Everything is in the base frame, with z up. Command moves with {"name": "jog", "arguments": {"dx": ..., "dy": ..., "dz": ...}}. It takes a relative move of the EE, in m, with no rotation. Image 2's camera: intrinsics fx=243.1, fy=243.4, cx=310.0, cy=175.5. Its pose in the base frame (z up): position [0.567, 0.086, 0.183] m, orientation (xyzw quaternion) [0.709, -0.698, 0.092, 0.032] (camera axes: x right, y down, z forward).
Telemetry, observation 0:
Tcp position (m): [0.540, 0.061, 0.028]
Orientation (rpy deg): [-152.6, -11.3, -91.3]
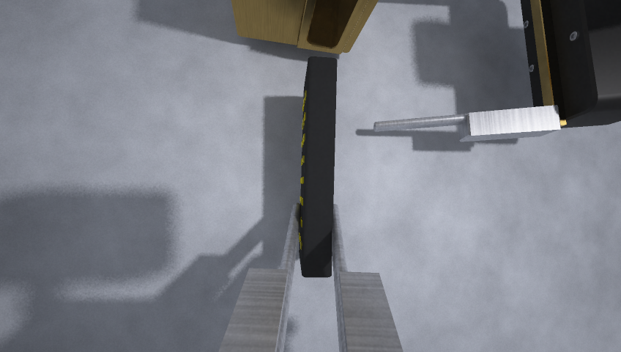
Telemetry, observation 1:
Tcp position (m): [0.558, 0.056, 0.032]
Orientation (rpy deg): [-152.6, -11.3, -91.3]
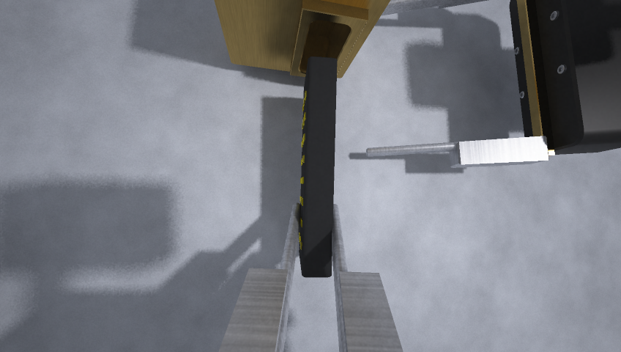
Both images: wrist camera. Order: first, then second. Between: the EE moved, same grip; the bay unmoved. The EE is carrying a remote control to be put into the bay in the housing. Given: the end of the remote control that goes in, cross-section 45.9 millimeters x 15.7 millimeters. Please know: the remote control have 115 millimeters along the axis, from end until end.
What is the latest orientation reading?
[-152.6, -11.3, -91.3]

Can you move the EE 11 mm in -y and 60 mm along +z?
{"name": "jog", "arguments": {"dx": 0.000, "dy": -0.011, "dz": 0.060}}

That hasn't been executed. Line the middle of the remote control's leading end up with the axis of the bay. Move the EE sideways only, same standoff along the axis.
{"name": "jog", "arguments": {"dx": 0.000, "dy": 0.000, "dz": 0.006}}
